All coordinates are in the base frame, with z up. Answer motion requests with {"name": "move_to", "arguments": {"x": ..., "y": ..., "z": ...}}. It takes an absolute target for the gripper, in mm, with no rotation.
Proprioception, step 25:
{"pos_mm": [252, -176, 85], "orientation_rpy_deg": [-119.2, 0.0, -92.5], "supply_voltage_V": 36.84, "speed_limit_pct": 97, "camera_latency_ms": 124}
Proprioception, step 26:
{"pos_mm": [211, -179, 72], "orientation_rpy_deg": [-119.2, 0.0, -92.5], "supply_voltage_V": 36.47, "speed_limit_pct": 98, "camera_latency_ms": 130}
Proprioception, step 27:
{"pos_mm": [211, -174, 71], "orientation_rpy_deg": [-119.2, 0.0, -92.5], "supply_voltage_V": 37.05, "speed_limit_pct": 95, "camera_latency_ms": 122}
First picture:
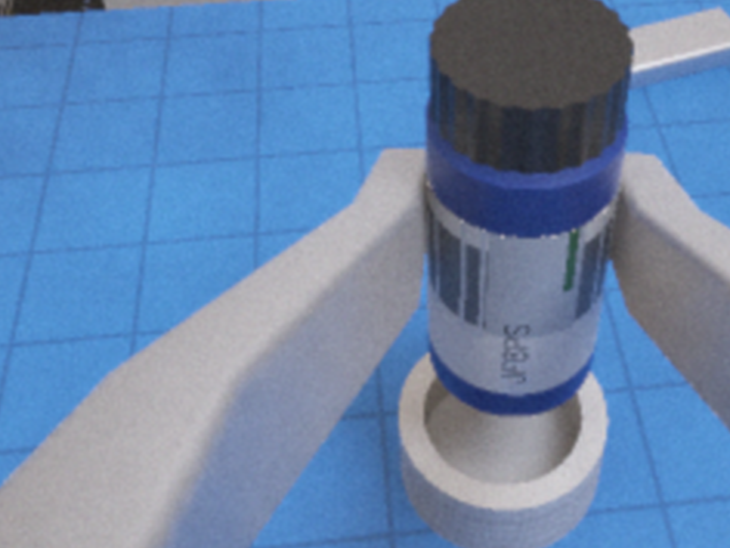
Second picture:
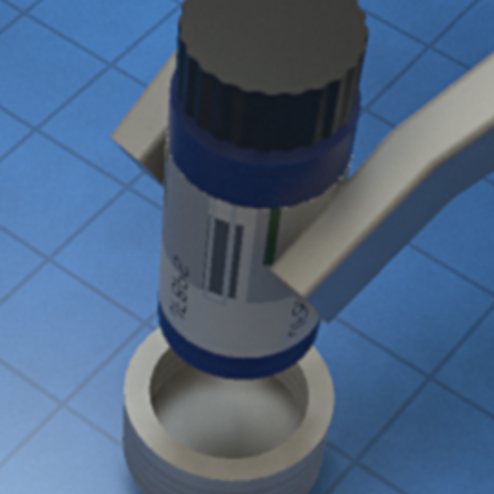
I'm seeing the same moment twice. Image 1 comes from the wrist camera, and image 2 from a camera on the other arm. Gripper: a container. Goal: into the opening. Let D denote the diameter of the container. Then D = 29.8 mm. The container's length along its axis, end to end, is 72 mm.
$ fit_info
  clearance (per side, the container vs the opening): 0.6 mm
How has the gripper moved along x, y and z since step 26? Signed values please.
[0, 5, -1]
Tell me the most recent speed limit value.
95%
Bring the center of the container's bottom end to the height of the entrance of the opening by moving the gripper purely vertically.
{"name": "move_to", "arguments": {"x": 211, "y": -174, "z": 50}}
